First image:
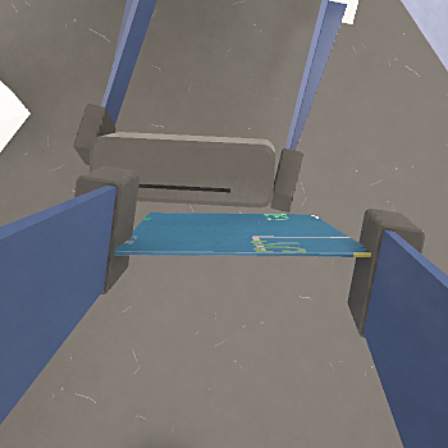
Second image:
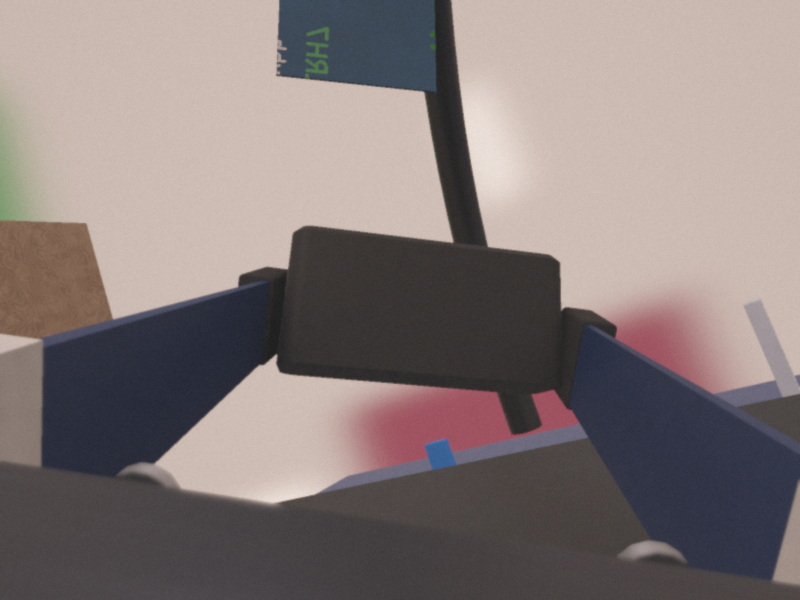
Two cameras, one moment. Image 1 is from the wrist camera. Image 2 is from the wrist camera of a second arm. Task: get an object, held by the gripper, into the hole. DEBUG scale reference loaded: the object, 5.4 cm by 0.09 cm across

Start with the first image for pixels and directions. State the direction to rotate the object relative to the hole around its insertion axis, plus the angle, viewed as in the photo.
clockwise, 2.0°

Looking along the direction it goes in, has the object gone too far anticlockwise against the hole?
Yes

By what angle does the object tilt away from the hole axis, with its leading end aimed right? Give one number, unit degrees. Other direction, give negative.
-4.9

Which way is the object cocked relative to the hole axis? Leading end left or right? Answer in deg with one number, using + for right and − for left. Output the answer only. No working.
-4.9

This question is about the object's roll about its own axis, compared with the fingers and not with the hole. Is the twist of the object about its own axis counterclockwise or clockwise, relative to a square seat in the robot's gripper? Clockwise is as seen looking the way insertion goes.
counterclockwise

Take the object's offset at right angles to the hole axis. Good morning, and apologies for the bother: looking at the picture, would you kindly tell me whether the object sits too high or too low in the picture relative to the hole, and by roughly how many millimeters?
Too low, by 1.0 mm

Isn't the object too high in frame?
No

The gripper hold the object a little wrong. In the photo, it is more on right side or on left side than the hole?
Right side

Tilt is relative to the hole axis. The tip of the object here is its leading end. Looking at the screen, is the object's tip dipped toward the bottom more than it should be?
Yes

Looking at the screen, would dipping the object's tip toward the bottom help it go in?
No
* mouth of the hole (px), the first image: (165,187)
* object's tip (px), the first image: (231,214)
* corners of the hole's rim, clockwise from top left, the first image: (102,182), (228,188), (228,192), (102,185)
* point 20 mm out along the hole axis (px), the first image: (157,194)
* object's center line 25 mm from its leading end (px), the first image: (234,222)
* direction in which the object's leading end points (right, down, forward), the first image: [-0.03, -0.10, 0.99]
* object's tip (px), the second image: (358,84)
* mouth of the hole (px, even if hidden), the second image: (439,263)
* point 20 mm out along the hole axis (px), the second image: (442,205)
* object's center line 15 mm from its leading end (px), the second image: (358,44)
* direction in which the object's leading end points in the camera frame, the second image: [0.01, 0.98, -0.18]
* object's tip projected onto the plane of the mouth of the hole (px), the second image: (341,251)
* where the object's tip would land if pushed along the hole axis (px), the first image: (239,190)
